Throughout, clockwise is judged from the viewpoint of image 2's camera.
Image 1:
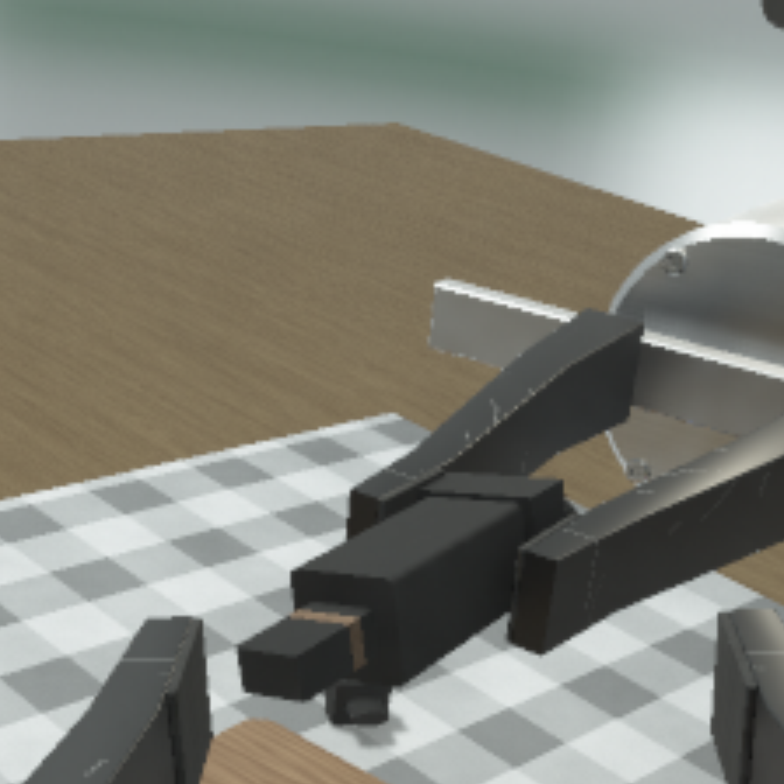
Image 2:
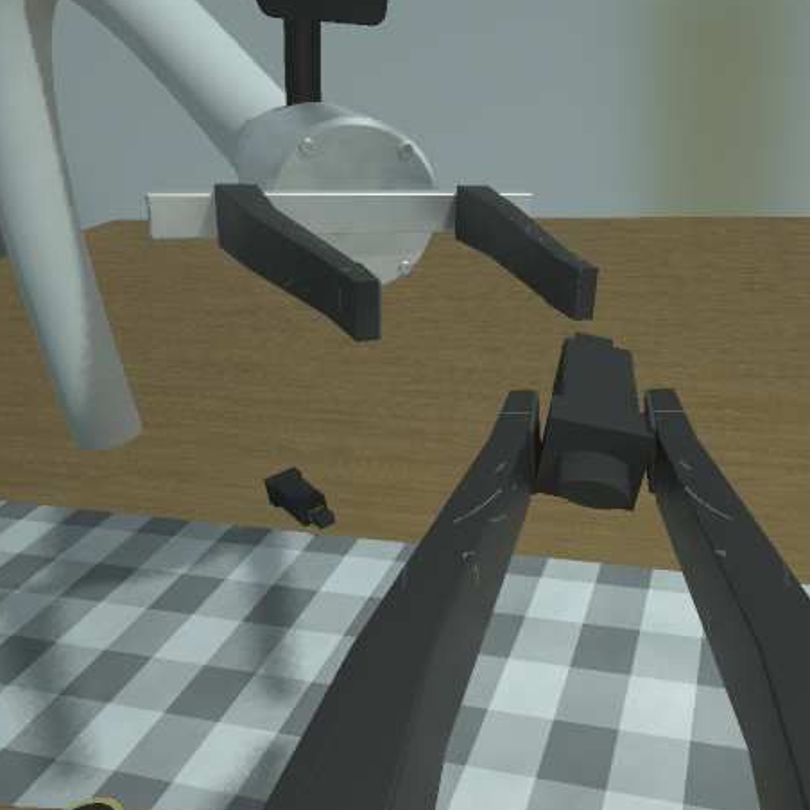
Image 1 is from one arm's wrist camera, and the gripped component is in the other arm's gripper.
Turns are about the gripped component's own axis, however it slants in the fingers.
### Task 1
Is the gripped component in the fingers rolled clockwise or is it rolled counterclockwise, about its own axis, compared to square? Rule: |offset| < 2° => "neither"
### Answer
clockwise
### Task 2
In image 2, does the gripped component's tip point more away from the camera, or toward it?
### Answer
away
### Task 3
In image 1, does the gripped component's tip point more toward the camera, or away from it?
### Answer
toward
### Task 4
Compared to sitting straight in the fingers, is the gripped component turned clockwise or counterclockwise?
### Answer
clockwise
